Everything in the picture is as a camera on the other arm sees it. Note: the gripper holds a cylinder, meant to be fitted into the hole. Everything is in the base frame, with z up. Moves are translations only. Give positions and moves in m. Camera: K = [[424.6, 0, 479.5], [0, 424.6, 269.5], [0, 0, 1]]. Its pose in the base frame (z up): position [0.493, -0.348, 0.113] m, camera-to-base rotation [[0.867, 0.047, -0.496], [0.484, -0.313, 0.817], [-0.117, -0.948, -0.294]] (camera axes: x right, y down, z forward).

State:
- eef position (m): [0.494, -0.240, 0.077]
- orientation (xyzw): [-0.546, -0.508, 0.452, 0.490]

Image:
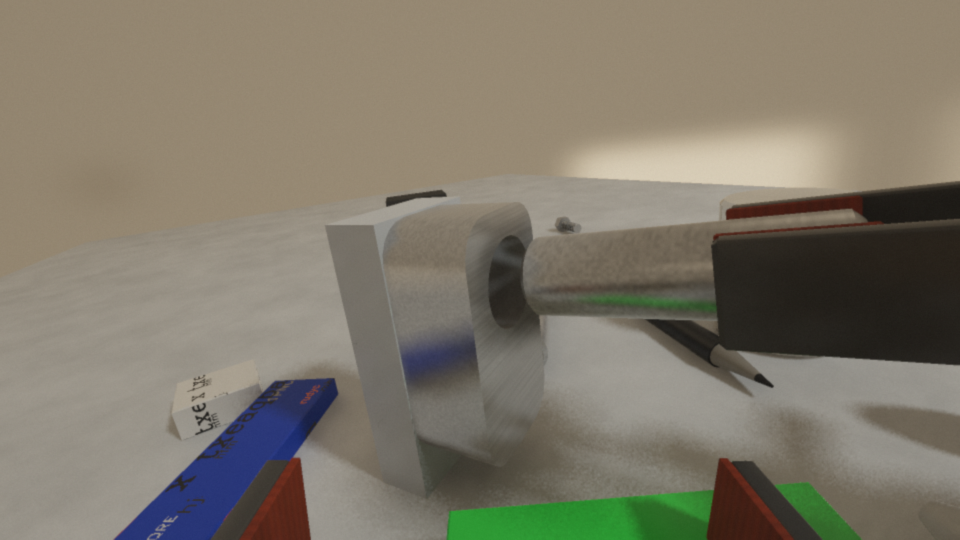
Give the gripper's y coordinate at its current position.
-0.240 m

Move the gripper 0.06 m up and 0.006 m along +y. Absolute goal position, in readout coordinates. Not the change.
[0.494, -0.234, 0.137]

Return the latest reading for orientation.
[-0.546, -0.508, 0.452, 0.490]
